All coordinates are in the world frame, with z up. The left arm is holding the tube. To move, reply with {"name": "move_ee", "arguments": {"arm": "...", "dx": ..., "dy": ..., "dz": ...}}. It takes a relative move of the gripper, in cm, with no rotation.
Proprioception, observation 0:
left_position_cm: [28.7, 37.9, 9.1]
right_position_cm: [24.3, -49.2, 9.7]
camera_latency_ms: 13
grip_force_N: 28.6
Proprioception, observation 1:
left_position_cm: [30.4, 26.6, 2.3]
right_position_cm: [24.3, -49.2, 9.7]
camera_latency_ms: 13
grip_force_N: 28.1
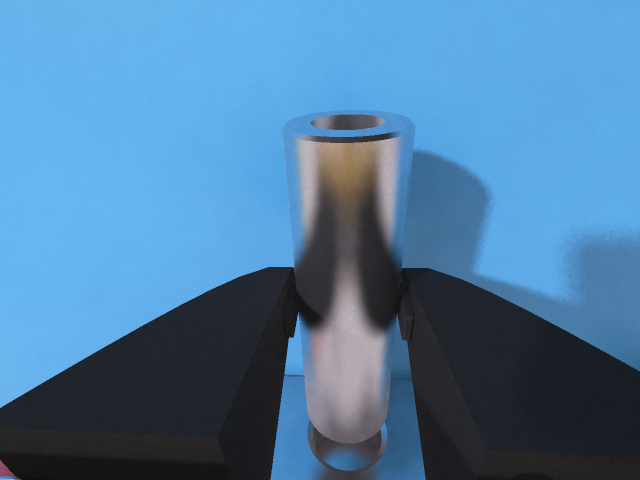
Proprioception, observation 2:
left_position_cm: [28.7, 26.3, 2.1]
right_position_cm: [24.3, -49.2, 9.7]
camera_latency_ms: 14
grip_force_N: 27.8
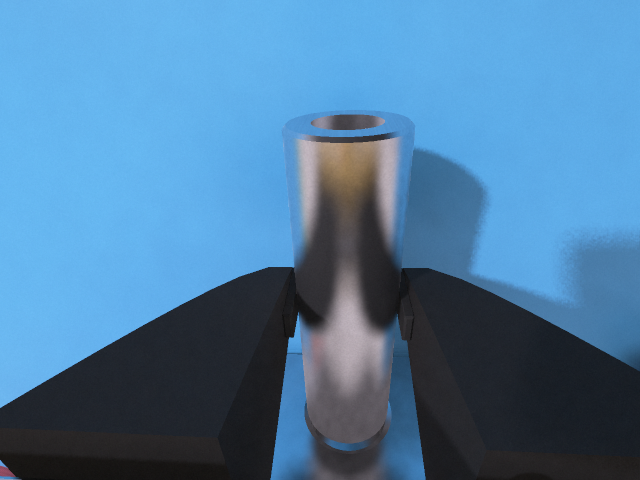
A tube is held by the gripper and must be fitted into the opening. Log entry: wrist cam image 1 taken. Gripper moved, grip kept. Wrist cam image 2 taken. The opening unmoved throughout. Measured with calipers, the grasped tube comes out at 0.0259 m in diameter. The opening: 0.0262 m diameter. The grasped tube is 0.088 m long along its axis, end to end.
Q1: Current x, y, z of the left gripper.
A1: [28.7, 26.3, 2.1]
